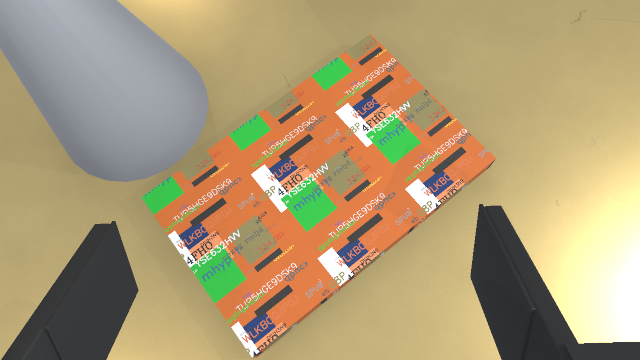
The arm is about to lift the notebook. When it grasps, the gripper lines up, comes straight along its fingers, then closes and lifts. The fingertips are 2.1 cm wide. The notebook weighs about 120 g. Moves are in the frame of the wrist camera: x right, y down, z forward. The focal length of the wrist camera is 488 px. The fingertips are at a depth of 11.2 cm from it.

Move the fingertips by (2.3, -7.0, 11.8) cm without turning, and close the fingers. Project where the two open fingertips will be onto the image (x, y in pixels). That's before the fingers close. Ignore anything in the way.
(273, 69) and (443, 59)

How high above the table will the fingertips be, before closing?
2.6 cm

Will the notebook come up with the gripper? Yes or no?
No

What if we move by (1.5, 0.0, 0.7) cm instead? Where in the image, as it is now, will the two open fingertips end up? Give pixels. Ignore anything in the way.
(199, 252) and (528, 238)

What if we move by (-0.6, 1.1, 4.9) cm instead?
(166, 268) and (407, 257)

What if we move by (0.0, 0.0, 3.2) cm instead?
(169, 240) and (440, 228)

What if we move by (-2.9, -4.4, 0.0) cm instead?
(5, 70) and (348, 50)

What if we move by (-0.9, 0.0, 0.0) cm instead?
(89, 257) and (434, 242)

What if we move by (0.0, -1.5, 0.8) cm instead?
(140, 193) and (464, 177)
